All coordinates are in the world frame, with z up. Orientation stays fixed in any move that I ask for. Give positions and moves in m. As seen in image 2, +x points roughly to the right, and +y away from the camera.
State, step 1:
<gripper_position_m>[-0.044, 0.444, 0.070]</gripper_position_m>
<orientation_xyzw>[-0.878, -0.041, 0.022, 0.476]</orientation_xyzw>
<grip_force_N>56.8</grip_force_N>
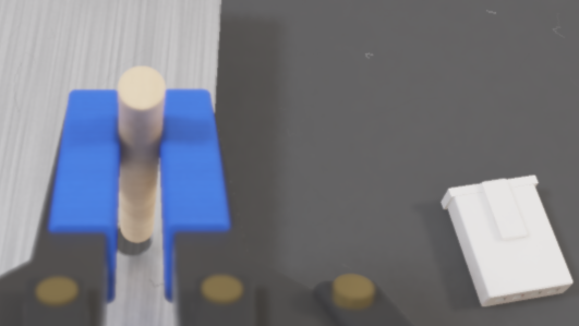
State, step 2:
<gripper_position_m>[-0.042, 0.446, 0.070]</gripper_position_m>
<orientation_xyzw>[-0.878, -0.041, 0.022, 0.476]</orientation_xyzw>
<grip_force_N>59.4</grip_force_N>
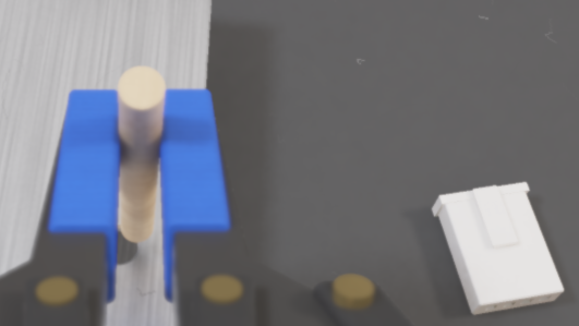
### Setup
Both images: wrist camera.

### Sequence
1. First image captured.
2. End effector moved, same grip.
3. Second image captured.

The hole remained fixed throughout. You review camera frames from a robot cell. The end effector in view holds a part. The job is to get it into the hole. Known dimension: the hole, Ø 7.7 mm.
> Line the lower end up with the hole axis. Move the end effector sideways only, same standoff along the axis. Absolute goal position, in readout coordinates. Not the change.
[-0.046, 0.445, 0.070]

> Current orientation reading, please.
[-0.878, -0.041, 0.022, 0.476]

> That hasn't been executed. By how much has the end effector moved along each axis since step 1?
[0.002, 0.002, 0.000]

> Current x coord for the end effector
-0.042
